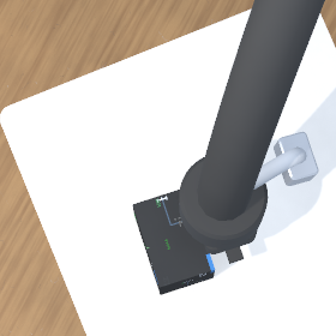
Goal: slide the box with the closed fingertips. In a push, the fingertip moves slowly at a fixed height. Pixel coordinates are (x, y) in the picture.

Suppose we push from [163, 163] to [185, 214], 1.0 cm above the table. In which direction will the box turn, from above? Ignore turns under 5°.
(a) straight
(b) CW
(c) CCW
b
